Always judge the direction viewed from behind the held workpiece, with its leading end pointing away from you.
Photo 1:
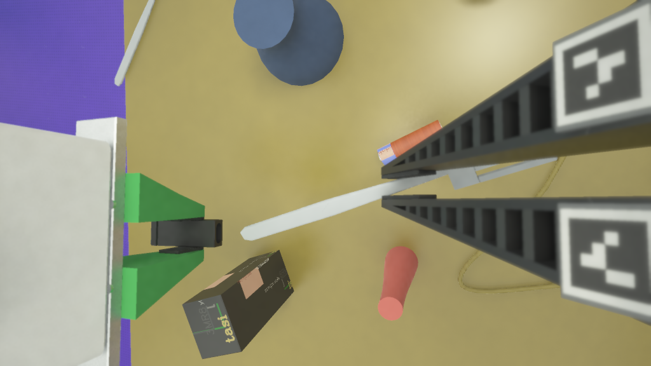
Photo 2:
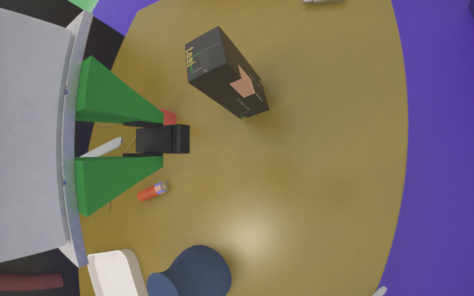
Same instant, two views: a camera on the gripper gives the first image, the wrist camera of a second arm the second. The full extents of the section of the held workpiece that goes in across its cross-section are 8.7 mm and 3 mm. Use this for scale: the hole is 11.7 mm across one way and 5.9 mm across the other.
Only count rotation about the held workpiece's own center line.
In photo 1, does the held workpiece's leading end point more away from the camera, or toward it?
Away
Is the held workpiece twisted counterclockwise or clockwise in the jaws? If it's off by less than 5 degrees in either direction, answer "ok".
Counterclockwise
